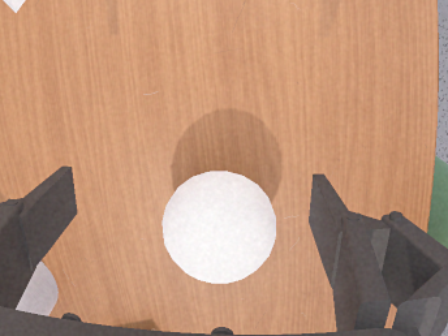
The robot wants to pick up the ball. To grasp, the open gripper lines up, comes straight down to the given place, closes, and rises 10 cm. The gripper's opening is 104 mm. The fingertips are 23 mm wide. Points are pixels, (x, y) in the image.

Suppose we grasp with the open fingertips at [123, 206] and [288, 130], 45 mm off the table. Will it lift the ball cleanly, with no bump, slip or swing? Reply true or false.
false
